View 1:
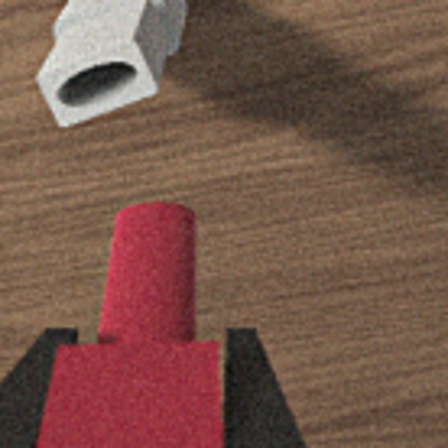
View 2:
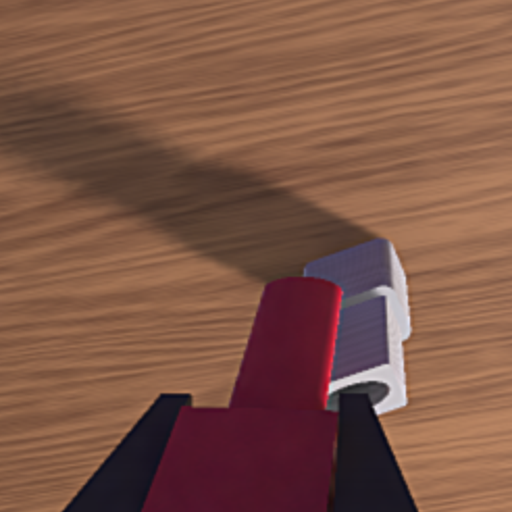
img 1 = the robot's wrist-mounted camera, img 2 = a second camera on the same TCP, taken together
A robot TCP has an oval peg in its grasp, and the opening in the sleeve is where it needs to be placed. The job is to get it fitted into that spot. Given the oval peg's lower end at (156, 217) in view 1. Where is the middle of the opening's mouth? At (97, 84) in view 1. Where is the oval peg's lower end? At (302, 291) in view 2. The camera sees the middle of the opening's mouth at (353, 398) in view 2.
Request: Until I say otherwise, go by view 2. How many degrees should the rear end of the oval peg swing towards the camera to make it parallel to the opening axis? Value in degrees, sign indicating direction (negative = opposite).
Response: -1

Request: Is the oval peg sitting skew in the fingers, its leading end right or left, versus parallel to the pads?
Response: Right

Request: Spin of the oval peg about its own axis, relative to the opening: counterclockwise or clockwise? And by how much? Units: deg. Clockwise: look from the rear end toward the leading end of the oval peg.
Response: Clockwise, 21°

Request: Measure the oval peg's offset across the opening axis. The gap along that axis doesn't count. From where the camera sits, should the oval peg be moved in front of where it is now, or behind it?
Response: behind

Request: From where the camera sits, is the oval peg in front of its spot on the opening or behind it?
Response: in front

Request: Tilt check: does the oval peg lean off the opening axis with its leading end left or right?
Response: Right

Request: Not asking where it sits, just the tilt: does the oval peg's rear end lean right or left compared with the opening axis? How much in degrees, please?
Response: Left, 3°

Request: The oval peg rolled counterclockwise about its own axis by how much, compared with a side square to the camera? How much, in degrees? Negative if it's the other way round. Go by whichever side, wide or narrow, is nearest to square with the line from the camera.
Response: 12
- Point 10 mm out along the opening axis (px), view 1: (87, 108)
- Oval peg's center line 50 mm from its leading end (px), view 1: (140, 424)
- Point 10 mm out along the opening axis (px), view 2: (353, 433)
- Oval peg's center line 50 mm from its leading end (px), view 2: (258, 489)
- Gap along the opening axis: 2 mm
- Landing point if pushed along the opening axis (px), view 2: (303, 286)
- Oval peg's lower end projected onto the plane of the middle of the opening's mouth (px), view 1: (156, 212)

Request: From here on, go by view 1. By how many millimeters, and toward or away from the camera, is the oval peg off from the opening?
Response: 19 mm away from the camera.

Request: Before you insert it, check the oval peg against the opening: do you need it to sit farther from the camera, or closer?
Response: Closer
